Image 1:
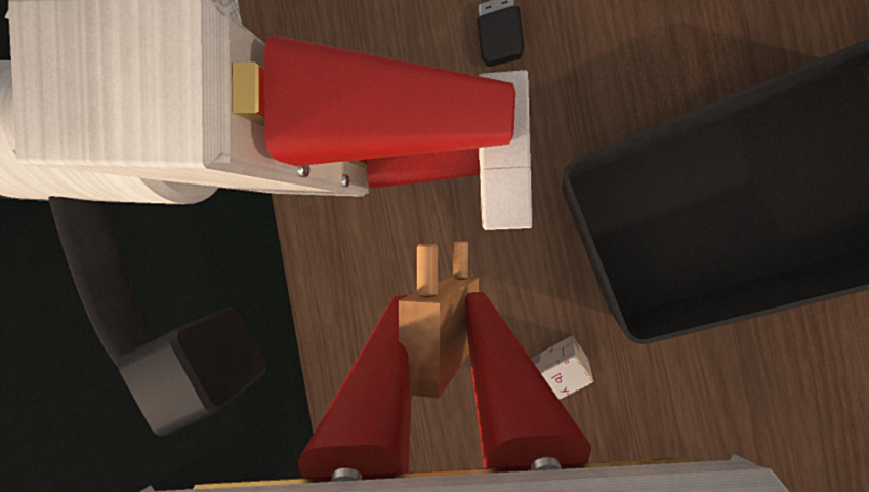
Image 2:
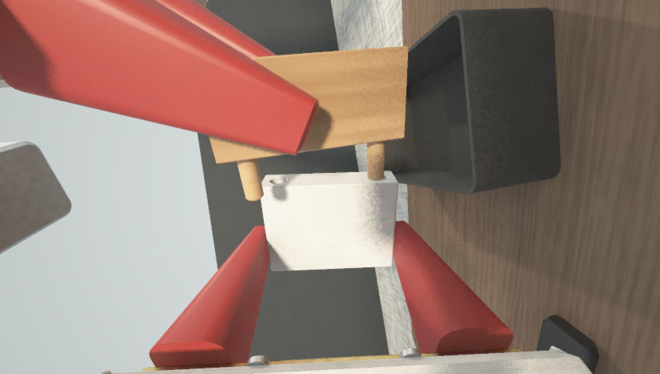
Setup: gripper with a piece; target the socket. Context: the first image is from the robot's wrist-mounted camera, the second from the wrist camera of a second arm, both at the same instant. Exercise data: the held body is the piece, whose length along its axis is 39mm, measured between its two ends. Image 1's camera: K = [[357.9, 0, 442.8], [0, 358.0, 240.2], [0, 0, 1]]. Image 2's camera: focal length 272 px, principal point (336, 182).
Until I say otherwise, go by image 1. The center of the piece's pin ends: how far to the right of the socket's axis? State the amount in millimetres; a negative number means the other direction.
-18.1
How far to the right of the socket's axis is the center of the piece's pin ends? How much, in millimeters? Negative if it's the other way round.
-18.1
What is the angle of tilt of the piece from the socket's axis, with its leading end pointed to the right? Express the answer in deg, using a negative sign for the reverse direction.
2
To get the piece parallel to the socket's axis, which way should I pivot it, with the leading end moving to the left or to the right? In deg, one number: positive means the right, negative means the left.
-2
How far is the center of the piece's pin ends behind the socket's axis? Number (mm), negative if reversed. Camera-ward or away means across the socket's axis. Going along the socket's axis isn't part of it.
-3.5
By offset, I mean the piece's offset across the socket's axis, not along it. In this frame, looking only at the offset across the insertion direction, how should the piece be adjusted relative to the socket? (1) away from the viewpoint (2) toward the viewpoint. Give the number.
1
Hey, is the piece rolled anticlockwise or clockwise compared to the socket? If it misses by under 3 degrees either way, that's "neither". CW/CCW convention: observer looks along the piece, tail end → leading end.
Anticlockwise
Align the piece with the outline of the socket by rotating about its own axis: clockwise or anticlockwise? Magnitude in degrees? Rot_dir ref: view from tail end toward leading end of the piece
11 degrees clockwise
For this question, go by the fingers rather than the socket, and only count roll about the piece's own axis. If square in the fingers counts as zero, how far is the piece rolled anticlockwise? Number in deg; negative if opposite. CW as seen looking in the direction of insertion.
17
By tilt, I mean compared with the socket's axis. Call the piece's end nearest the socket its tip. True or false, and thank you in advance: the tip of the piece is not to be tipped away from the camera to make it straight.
True
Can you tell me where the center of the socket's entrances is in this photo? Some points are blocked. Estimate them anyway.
(501, 225)
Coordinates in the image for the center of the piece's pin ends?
(447, 242)
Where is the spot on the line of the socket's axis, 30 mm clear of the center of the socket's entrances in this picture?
(504, 314)
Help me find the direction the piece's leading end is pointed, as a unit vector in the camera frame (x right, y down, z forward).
[0.00, -1.00, -0.02]
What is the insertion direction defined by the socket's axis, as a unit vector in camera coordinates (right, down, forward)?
[-0.04, -1.00, -0.06]
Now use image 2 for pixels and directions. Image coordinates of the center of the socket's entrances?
(329, 178)
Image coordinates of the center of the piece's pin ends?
(317, 187)
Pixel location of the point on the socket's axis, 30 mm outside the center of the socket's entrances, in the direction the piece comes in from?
(326, 99)
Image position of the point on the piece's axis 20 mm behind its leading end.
(311, 126)
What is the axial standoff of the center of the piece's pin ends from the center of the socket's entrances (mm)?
4.6
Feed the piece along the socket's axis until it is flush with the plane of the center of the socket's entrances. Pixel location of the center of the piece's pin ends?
(318, 199)
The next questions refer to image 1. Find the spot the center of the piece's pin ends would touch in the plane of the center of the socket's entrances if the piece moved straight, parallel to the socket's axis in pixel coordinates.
(446, 228)
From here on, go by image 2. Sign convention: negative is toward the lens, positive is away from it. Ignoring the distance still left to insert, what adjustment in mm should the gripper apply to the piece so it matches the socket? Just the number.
18.0
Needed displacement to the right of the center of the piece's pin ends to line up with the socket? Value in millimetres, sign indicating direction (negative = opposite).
4.1
